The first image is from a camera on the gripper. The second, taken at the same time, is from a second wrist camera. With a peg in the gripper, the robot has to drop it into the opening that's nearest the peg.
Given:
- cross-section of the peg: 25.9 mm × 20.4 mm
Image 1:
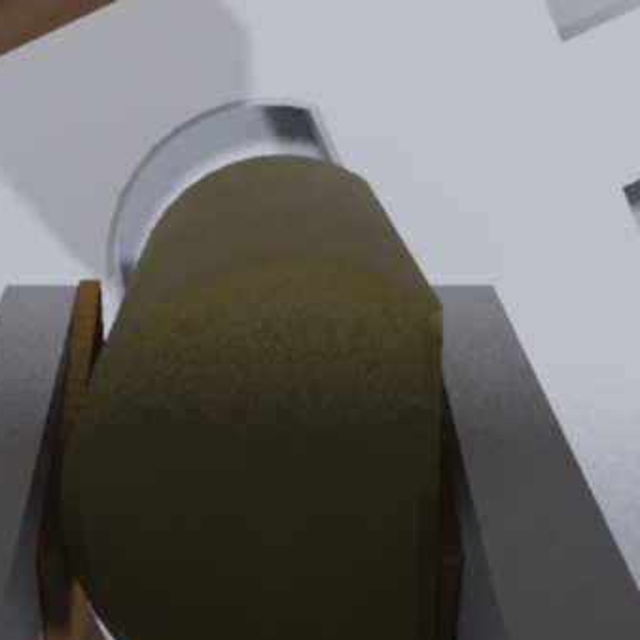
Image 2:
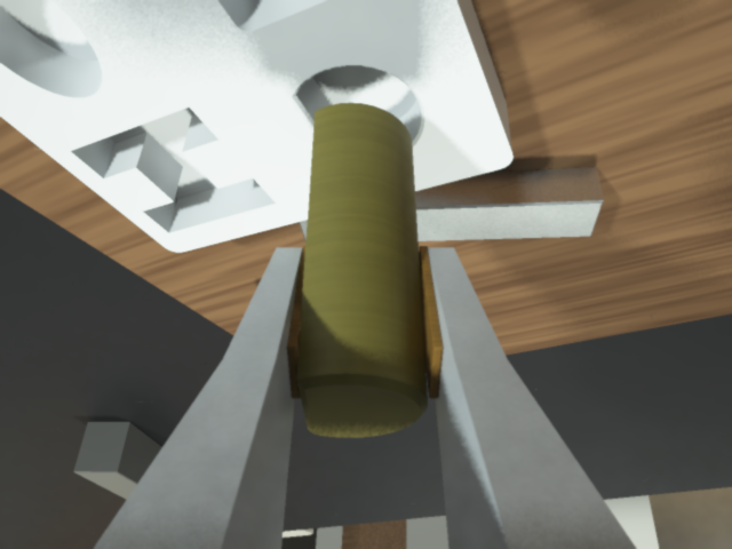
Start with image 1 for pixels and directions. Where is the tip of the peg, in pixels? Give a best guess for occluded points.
(281, 299)
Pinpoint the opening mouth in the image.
(271, 264)
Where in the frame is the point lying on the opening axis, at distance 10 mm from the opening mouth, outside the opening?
(277, 280)
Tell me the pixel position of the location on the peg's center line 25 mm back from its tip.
(287, 361)
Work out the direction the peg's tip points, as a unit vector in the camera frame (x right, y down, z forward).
[0.00, -0.22, 0.98]
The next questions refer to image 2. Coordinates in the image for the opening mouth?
(356, 121)
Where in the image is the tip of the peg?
(352, 145)
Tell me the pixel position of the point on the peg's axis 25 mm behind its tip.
(350, 238)
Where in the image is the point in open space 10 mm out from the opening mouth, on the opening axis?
(354, 154)
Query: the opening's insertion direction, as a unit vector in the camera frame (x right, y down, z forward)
[0.04, -0.84, 0.54]
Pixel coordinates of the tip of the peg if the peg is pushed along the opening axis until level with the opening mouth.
(354, 115)
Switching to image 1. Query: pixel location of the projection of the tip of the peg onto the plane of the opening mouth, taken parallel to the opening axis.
(275, 283)
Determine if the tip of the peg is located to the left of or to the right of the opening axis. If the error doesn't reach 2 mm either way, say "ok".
ok
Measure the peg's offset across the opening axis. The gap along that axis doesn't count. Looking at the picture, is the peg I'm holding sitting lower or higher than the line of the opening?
lower
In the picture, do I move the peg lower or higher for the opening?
Move it higher in the picture.
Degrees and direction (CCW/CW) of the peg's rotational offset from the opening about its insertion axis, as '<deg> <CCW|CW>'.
25 CW
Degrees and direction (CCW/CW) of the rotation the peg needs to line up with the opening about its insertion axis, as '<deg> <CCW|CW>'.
25 CCW
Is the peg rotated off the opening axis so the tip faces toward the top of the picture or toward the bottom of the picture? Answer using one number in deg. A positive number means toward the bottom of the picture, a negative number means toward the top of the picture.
-1
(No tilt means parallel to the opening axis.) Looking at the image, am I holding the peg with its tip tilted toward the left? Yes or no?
No
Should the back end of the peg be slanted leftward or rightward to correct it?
It should be slanted rightward.
